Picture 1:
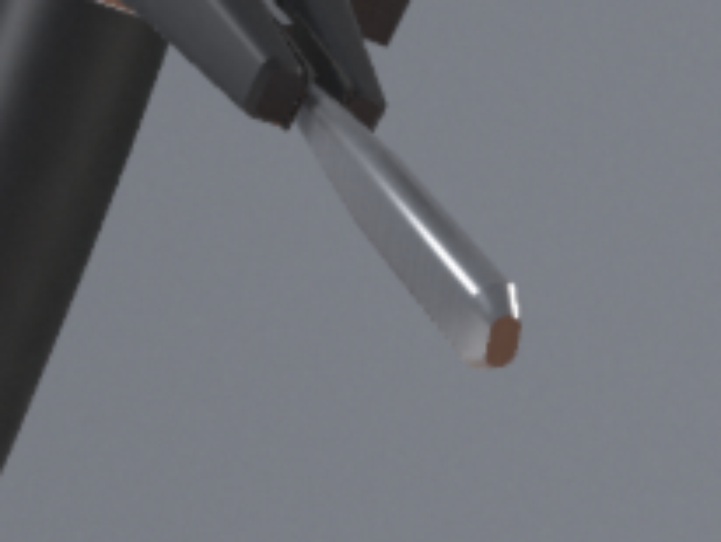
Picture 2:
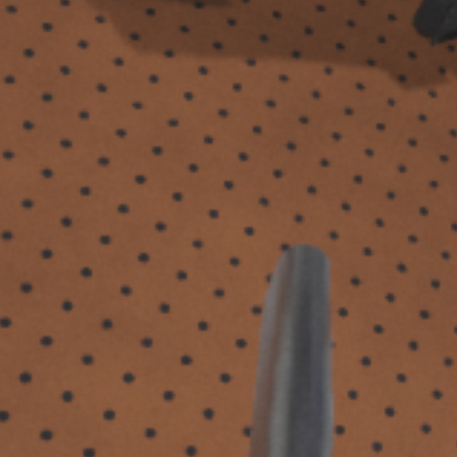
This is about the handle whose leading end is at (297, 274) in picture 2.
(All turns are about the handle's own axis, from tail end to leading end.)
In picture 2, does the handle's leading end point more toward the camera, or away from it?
Away
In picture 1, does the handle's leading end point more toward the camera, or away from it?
Toward
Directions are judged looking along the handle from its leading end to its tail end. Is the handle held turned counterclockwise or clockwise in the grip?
Counterclockwise
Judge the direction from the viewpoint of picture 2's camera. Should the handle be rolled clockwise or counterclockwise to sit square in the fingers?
Counterclockwise
